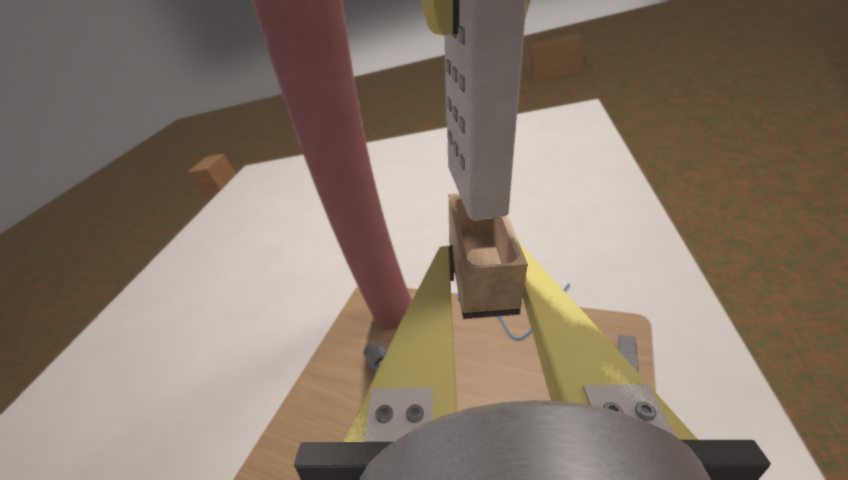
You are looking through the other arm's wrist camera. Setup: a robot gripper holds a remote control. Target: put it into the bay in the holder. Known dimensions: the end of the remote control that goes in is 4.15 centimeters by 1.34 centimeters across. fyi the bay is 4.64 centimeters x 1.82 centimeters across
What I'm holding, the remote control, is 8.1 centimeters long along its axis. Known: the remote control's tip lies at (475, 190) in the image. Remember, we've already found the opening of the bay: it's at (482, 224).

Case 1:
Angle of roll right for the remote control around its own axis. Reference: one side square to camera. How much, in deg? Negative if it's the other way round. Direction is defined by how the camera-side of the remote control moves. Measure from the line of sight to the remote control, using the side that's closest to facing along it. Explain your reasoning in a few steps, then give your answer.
Across its tip, its midline runs from (460, 191) to (489, 188)
Square to the camera, that would run from (460, 189) to (490, 190)
So it's rolled about 14° right
So: 14
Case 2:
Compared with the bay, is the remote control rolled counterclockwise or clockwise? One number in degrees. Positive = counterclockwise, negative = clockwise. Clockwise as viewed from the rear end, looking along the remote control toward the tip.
4
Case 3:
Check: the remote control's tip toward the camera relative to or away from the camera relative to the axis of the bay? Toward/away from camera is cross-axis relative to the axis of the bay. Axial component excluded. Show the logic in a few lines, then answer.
Tip at (475, 190), bay at (482, 224)
Gap along the axis ≈ 18.8 mm
Pushed straight in, it lands at (473, 230)
Its miss has a component of 6.2 px toward the camera
Scale that way ≈ 1.47 px/mm
Offset = 6.2 / 1.47 = 4.2 mm
So: toward
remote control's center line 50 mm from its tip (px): (478, 39)
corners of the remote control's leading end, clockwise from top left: (450, 168), (476, 165), (505, 216), (473, 220)
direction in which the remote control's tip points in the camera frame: [0.07, 0.80, 0.60]
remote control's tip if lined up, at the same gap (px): (484, 184)
